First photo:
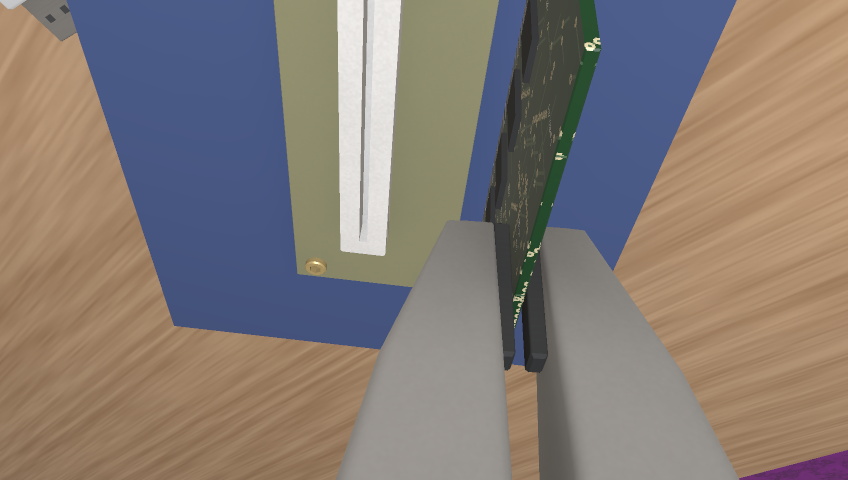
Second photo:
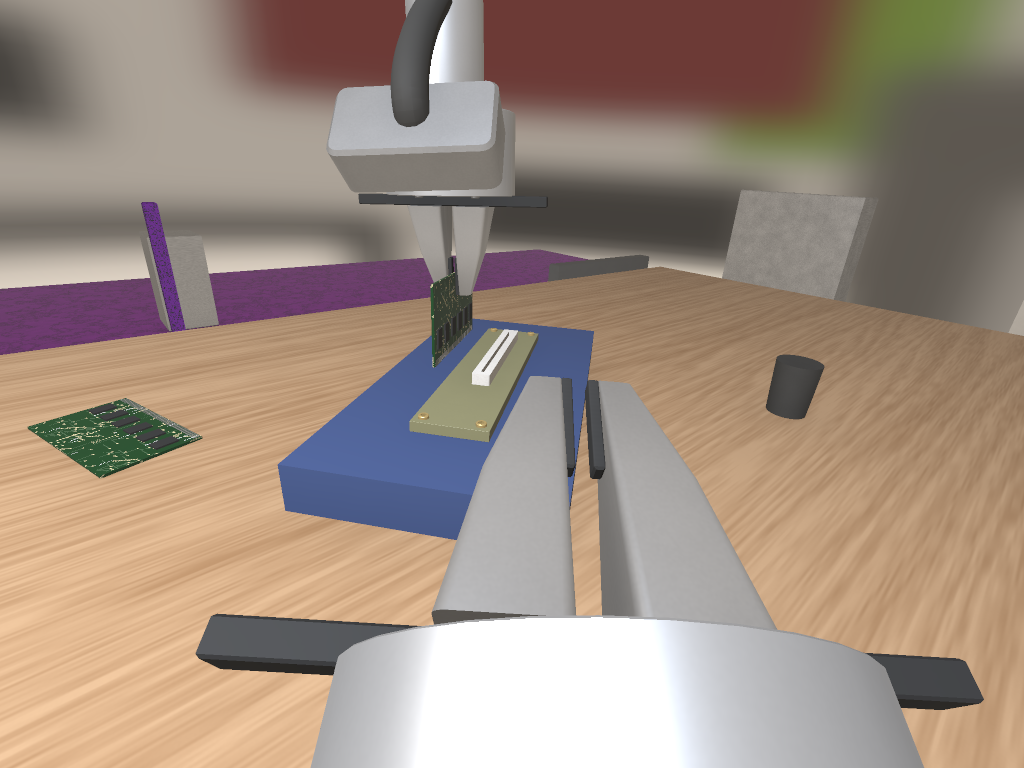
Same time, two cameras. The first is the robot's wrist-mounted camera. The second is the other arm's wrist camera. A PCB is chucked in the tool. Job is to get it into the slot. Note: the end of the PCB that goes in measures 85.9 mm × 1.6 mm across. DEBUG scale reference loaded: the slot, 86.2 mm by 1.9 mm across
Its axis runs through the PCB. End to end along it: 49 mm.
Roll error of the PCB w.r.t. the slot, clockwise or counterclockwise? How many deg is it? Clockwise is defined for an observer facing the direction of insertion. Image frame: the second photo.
1 degree counterclockwise
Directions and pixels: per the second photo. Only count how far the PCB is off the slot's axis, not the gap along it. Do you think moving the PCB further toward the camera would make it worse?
Yes
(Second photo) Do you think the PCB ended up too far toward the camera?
Yes
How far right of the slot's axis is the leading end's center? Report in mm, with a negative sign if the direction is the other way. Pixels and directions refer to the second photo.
-29.3
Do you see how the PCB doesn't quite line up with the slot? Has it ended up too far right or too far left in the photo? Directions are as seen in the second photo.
It's ended up too far left.
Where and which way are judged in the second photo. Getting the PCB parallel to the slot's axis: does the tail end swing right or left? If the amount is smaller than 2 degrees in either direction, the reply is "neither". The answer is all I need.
neither
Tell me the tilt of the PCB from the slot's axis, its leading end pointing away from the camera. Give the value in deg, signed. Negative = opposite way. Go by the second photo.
-1
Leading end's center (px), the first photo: (513, 83)
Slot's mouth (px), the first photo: (366, 102)
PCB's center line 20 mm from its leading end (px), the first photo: (515, 159)
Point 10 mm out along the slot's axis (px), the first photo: (359, 135)
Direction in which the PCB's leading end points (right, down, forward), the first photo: [0.07, -0.77, 0.64]
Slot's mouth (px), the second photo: (498, 349)
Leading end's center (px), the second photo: (454, 346)
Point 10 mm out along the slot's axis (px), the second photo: (498, 335)
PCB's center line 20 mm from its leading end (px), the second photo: (454, 317)
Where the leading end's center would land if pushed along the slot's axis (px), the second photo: (454, 349)
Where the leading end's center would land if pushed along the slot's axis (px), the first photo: (513, 75)
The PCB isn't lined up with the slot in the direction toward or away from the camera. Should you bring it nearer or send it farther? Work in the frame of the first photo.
Farther
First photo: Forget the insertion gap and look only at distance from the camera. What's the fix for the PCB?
Move it away from the camera.
